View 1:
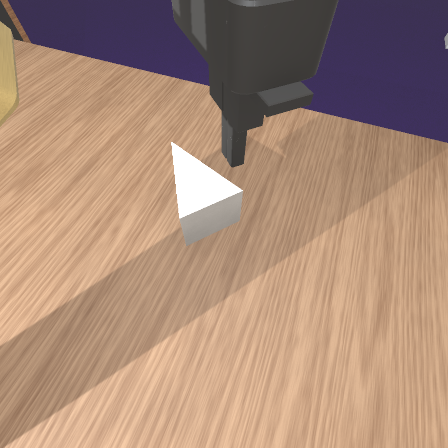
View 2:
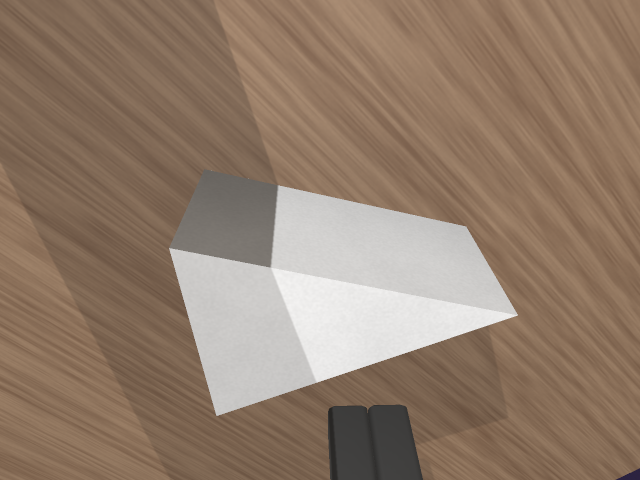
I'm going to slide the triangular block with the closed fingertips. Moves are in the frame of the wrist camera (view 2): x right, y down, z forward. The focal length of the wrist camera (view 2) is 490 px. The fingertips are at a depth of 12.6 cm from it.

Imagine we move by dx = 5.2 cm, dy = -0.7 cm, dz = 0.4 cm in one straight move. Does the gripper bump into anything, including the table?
No

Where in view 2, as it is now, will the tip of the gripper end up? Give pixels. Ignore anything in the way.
(559, 382)

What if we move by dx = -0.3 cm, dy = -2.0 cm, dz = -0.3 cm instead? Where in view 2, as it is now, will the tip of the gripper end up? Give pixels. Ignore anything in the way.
(357, 339)

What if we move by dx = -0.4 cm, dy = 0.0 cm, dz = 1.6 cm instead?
(347, 395)

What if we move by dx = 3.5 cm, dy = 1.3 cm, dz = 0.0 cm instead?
(502, 464)

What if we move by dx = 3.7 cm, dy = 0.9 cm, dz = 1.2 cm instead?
(496, 434)

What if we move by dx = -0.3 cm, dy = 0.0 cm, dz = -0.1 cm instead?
(356, 416)
